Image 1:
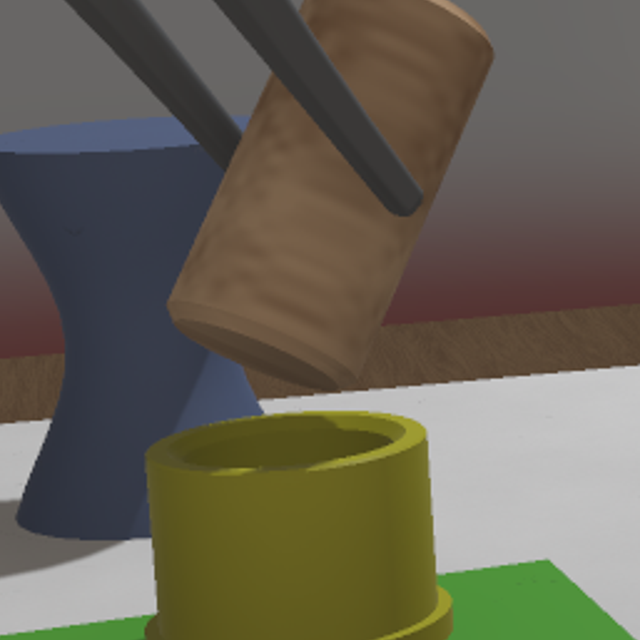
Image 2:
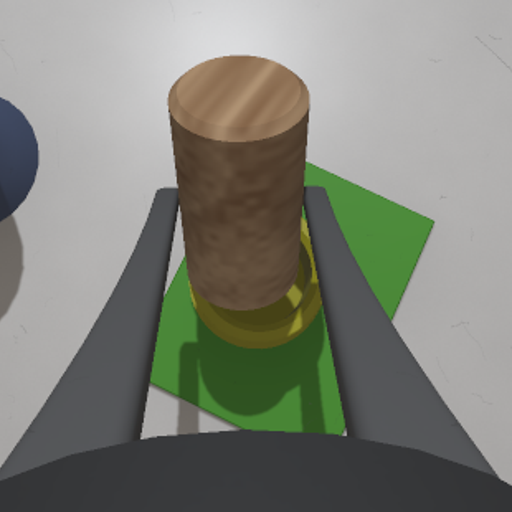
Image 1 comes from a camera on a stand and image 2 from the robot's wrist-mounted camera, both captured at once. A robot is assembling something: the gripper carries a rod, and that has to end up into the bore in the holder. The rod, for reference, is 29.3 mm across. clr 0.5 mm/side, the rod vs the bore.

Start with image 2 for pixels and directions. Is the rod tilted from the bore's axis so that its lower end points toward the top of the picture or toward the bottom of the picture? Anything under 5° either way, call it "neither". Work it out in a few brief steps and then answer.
Lower end at (242, 270)
50 mm back along its center line: (239, 118)
If it were straight, that would be at (242, 242)
The difference has a component of 134.0 px toward the top of the picture
At about 4.82 px/mm, that's 134.0 / 4.82 = 27.8 mm
Its tail end leans asin(27.8 / 50) = 34° that way, so its lower end points toward the bottom of the picture
Answer: down
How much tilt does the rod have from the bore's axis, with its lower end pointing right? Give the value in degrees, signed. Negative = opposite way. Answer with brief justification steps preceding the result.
Lower end at (242, 270)
50 mm back along its center line: (239, 118)
If it were straight, that would be at (242, 242)
The difference has a component of 3.8 px left
At about 4.96 px/mm, that's 3.8 / 4.96 = 0.8 mm
Its tail end leans asin(0.8 / 50) = 1° that way, so its lower end points right
Answer: +1
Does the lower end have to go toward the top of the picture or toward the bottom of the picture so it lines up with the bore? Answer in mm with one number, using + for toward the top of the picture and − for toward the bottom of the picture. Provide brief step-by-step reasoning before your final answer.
Lower end at (242, 270), bore at (259, 271)
Gap along the axis ≈ 12.1 mm
Pushed straight in, it lands at (242, 274)
Its miss has a component of 3.3 px toward the bottom of the picture
Scale that way ≈ 3.52 px/mm
Offset = 3.3 / 3.52 = 0.9 mm
Answer: +0.9
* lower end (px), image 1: (256, 355)
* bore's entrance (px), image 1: (287, 439)
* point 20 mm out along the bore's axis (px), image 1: (277, 304)
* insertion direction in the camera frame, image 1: [0.04, 0.99, 0.15]
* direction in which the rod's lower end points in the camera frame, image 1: [-0.33, 0.90, -0.29]
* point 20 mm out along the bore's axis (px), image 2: (261, 263)
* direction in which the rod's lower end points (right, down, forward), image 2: [0.01, 0.70, 0.71]
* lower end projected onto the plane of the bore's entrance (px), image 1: (262, 437)
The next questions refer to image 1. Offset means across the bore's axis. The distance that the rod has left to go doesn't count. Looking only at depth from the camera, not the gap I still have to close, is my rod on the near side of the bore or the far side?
It's on the far side.
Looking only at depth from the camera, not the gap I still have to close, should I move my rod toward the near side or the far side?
Toward the near side.
